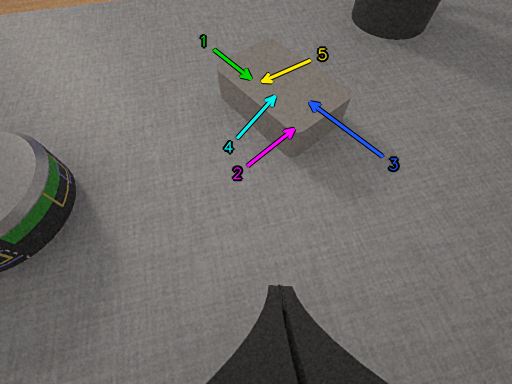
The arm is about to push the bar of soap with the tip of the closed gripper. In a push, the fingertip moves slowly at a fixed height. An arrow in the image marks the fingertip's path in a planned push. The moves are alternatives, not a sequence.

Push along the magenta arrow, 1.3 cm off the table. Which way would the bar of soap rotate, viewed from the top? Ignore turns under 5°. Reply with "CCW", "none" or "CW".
CCW

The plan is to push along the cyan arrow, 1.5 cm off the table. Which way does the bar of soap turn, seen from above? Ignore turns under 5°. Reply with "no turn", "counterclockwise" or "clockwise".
no turn

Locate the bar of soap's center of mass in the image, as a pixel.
(280, 94)
